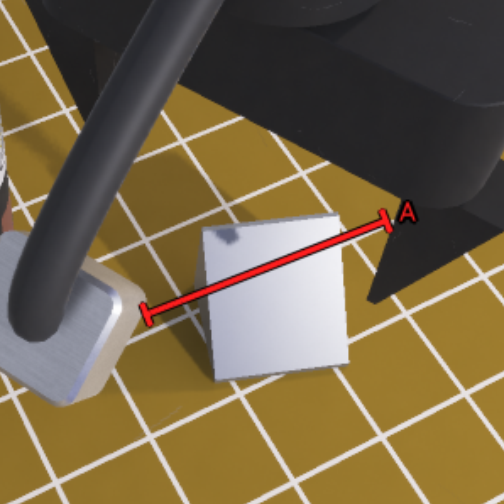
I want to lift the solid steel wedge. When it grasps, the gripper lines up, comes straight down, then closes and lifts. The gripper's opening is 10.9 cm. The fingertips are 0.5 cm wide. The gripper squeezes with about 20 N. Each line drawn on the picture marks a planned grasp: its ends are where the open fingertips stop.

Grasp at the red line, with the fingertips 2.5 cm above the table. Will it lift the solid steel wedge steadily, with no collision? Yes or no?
Yes
